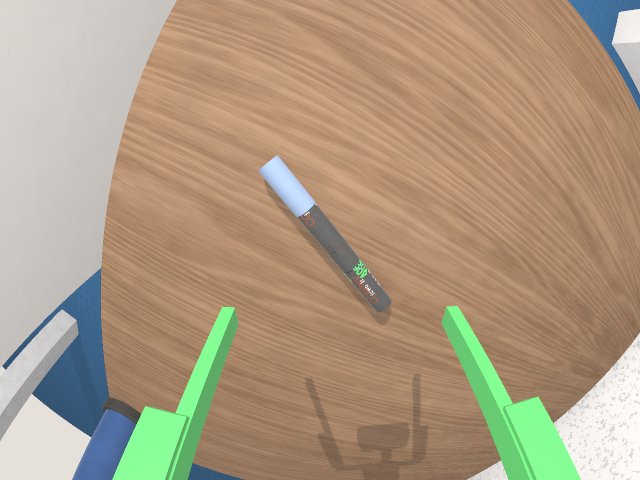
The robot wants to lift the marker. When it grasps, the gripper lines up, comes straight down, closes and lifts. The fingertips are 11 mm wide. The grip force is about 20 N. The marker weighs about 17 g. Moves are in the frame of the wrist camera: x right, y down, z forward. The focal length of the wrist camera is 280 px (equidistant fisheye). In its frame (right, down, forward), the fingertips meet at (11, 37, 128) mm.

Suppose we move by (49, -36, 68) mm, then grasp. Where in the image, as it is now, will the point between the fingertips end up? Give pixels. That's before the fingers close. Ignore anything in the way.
(403, 241)

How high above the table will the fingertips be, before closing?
8 mm

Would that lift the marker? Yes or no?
No

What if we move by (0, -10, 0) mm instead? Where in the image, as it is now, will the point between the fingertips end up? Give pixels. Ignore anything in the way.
(343, 298)

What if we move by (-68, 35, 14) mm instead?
(219, 365)

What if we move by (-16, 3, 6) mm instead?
(309, 322)

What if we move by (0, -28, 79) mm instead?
(334, 251)

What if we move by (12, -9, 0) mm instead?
(368, 300)

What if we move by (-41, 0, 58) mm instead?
(275, 293)

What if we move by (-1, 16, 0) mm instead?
(339, 349)

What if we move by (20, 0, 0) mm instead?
(384, 317)
